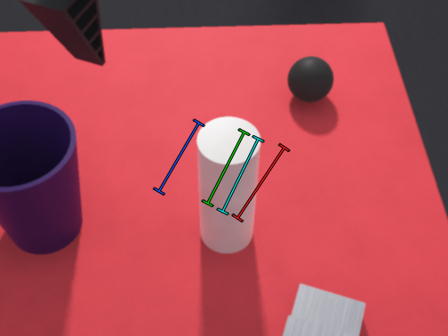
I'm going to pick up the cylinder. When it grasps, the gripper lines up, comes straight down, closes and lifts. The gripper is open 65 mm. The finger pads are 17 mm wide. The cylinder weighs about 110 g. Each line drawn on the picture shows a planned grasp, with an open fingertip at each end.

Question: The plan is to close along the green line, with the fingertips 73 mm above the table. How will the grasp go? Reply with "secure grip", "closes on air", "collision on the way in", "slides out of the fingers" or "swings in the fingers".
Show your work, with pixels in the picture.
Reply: Open fingertips: [207, 203] and [244, 132]
Way in: clear.
The fingers overlap it by 29 mm from their tips.
Width at the pads: 39 mm
Once gripped, the pads press on it head-on.
Weight: about 110 g
Center of mass: [227, 189], 2 mm horizontally from the middle of where it's gripped
The pads can hold that.
Answer: secure grip
